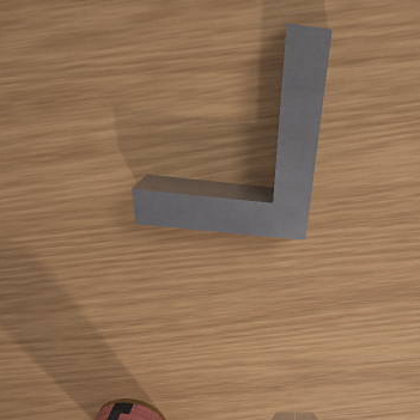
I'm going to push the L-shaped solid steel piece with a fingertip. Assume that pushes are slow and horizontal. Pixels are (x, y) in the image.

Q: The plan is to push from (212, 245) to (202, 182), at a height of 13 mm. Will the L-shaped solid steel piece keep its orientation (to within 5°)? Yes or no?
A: No

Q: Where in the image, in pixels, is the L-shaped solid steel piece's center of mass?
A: (257, 168)

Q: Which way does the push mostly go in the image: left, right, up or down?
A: up
